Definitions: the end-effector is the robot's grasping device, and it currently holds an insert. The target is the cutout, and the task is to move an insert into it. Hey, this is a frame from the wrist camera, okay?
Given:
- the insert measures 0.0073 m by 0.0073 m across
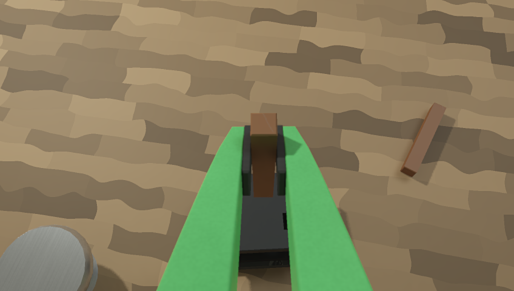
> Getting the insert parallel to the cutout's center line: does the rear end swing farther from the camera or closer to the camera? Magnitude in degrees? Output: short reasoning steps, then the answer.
If it were straight, the insert would be seen about 24° from end-on
It's seen about 22° from end-on
Its rear end leans 24 - 22 = 2° closer to the camera, so its tip points farther from the camera
Answer: 2 deg farther
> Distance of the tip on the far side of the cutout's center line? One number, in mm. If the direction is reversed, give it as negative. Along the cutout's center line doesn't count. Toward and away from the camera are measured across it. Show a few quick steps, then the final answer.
Tip at [263, 188], cutout at [291, 220]
Gap along the axis ≈ 38.4 mm
Pushed straight in, it lands at [263, 221]
Its miss has a component of 3.7 px closer to the camera
Scale that way ≈ 2.06 px/mm
Offset = 3.7 / 2.06 = 1.8 mm
Answer: -1.8
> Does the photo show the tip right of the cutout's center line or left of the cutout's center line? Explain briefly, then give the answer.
Tip at [263, 188], cutout at [291, 220]
Gap along the axis ≈ 38.4 mm
Pushed straight in, it lands at [263, 221]
Its miss has a component of 28.0 px left
Scale that way ≈ 2.14 px/mm
Offset = 28.0 / 2.14 = 13.1 mm
Answer: Left
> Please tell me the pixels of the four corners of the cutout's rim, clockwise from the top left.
[282, 212], [299, 211], [301, 228], [283, 229]
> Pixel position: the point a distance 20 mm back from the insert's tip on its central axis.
[263, 166]
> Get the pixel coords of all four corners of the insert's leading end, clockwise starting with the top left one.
[254, 180], [271, 180], [271, 196], [254, 196]
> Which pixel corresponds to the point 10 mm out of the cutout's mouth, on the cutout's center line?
[293, 213]
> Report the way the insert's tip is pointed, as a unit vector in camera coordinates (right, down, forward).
[0.01, 0.47, 0.88]
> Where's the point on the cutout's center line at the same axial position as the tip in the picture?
[298, 187]
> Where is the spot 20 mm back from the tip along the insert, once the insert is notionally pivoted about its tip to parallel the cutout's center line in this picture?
[263, 164]
